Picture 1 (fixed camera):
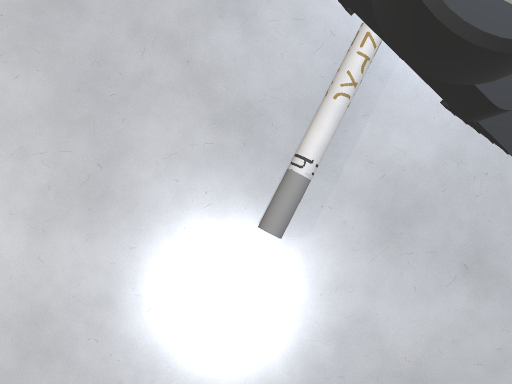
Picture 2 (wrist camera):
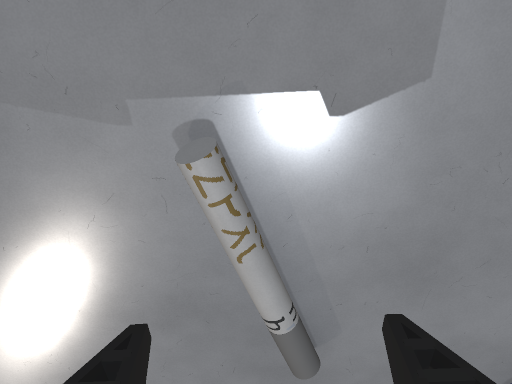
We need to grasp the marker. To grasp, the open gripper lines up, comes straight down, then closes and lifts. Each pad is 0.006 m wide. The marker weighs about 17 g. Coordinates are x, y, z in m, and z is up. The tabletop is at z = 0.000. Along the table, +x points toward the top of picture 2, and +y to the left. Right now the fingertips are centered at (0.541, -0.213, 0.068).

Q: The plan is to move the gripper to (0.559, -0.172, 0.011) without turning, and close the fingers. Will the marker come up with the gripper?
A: No.

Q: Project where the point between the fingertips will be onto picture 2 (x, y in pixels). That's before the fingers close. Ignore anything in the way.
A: (143, 158)

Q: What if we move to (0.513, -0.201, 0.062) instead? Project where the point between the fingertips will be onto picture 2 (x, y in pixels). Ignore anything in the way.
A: (224, 365)

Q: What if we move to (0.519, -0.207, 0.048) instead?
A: (243, 318)
